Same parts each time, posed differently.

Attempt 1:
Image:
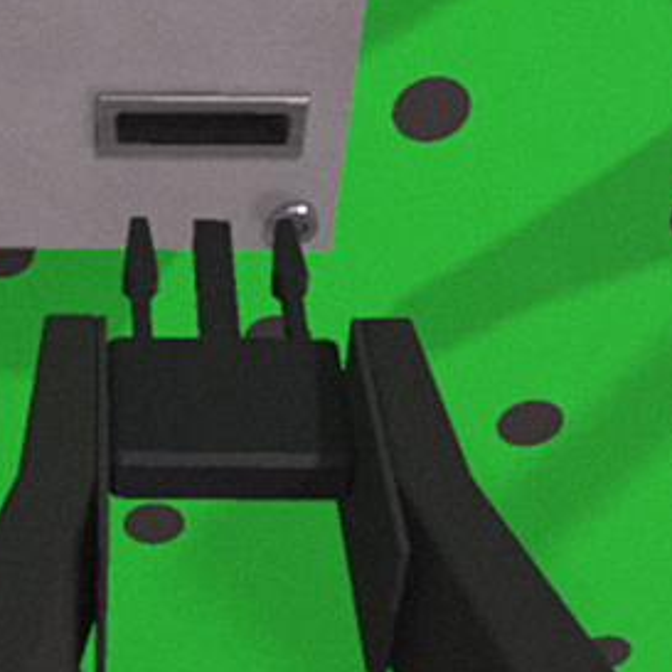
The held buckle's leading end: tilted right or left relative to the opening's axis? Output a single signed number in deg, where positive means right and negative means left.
0

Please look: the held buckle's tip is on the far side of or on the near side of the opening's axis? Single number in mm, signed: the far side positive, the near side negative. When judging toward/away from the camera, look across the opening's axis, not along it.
0.0

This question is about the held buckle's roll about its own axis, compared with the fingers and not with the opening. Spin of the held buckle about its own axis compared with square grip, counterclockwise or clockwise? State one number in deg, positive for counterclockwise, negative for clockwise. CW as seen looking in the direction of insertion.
0

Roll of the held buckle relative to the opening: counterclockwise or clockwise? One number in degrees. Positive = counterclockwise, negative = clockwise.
0

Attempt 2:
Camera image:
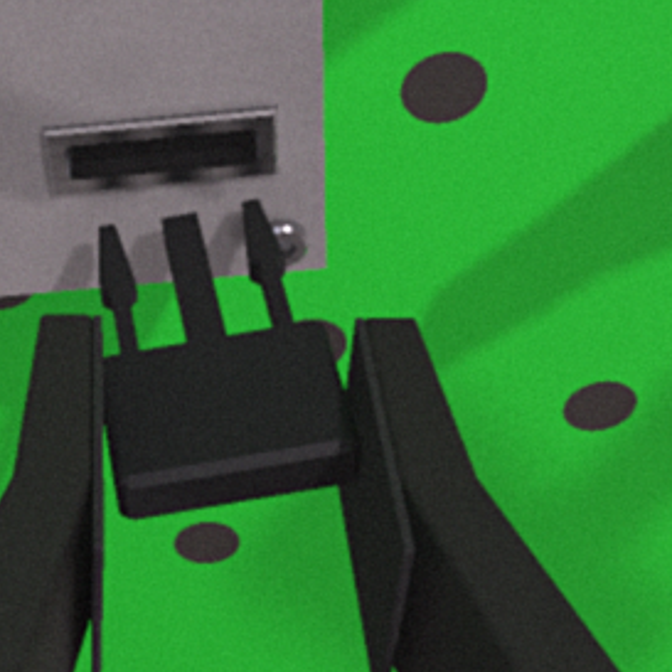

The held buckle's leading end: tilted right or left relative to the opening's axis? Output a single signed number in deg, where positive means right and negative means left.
-6

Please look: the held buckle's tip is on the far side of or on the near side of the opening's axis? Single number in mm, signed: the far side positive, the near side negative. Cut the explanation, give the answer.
+8.8

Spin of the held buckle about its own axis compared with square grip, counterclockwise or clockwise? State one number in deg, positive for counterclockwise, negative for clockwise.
+8

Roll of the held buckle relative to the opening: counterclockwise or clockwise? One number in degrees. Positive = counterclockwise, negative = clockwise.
+1

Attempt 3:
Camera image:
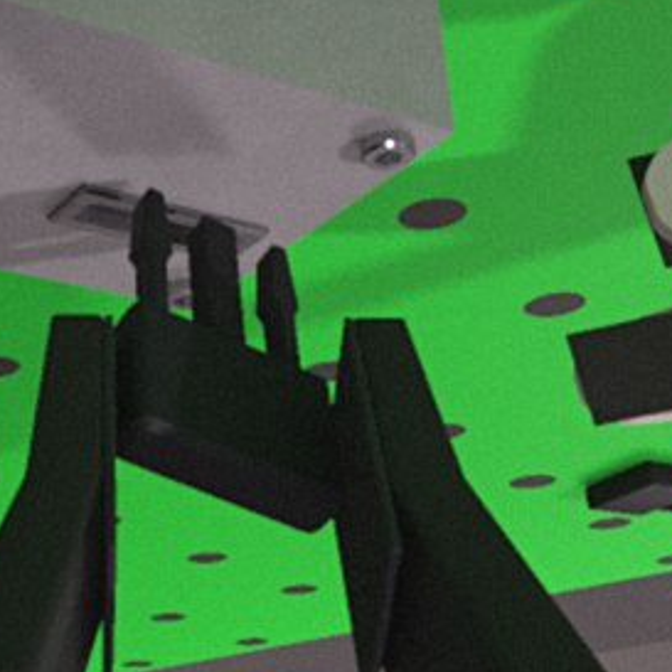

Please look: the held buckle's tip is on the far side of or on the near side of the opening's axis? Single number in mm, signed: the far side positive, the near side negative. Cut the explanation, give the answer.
-7.0

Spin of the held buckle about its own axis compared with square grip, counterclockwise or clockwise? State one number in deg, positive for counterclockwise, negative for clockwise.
-29

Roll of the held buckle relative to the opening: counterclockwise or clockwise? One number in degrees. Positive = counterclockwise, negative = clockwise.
0

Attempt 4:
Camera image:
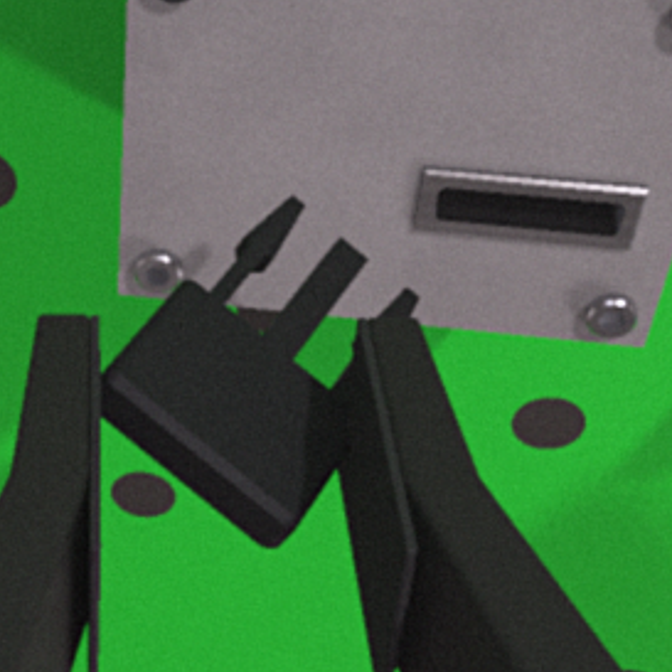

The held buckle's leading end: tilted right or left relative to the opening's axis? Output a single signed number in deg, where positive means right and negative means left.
+21

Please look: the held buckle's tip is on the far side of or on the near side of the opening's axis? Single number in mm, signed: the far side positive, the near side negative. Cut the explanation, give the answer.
-5.0

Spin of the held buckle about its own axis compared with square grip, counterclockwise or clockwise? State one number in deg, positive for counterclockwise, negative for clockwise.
-26

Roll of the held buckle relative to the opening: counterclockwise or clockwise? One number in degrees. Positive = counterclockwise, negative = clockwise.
-25

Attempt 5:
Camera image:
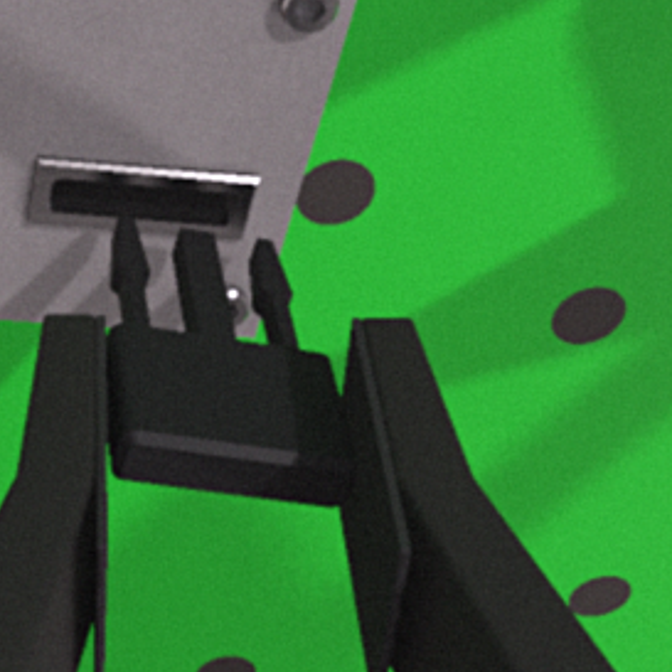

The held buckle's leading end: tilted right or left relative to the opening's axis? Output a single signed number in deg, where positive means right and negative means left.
+1

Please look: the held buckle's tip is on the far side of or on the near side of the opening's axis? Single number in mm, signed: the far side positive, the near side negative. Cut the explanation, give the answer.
+4.8

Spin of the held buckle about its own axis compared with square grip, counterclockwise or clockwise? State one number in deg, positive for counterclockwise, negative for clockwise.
-13

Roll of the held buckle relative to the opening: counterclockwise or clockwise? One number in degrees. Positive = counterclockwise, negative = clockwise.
-4

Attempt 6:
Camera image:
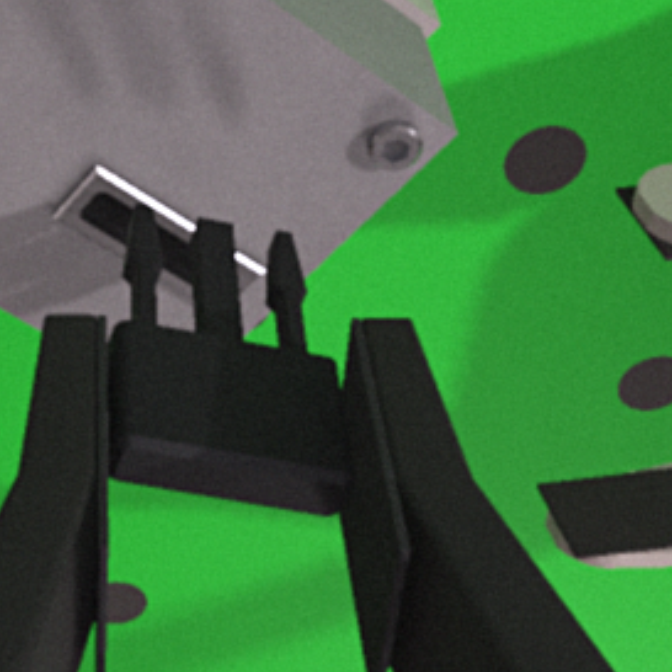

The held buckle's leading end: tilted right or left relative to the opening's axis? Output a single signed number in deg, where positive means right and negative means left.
+2

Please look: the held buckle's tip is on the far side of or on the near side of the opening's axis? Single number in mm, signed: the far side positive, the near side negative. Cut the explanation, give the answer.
-6.2

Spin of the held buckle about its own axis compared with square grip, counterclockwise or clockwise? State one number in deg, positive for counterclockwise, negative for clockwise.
-13

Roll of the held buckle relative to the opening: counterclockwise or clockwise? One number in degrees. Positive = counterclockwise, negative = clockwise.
+24

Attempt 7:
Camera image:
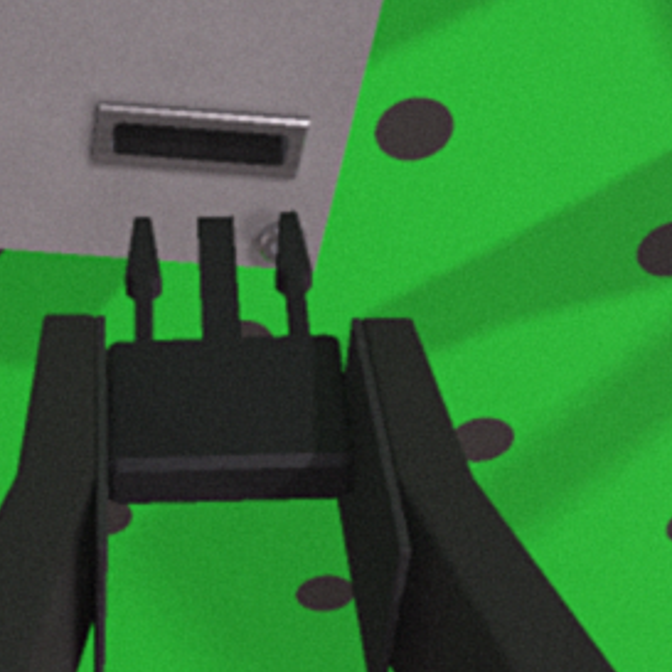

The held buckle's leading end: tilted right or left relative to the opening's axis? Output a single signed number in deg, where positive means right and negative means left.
+1

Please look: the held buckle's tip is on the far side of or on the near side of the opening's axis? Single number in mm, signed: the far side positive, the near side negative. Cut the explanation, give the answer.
-1.5

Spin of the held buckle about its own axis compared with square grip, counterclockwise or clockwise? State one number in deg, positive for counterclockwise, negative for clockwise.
+4

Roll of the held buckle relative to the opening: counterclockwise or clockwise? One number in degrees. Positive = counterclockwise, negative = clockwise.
+9

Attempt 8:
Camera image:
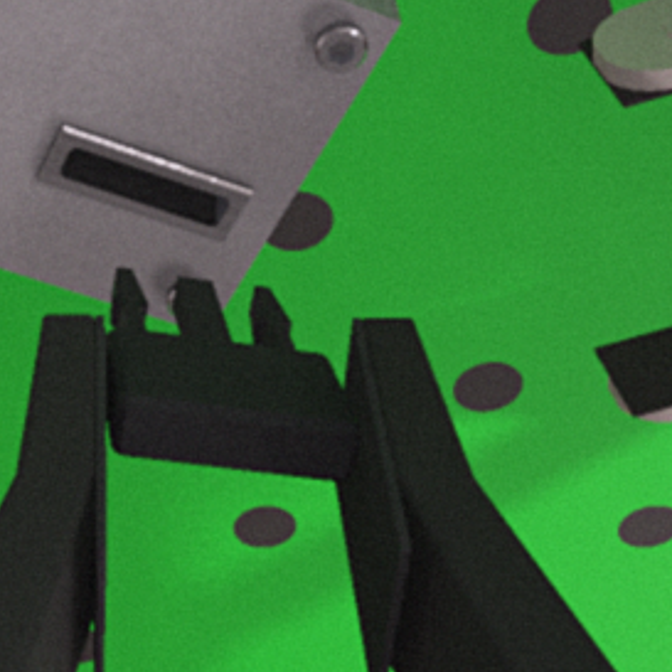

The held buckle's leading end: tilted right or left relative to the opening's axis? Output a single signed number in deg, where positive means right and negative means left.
-5

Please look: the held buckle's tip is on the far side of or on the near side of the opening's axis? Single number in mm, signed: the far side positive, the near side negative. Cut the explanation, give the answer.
+2.7

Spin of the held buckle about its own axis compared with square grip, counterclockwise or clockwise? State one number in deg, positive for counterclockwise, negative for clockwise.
-9

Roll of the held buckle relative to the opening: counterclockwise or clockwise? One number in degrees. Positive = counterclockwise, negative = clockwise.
+13
